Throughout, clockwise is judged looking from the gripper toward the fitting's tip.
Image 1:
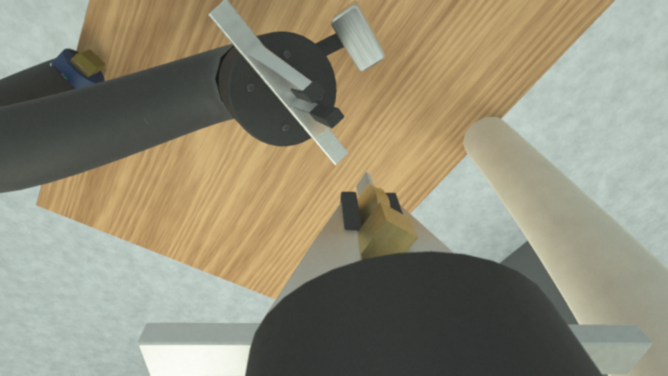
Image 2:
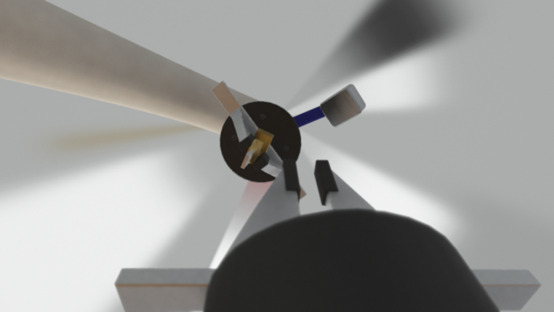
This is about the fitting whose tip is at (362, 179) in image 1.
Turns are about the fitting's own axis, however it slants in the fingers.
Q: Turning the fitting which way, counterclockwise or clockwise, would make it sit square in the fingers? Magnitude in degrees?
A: counterclockwise, 29.3 degrees
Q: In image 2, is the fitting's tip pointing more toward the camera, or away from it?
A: toward
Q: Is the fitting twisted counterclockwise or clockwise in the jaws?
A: clockwise
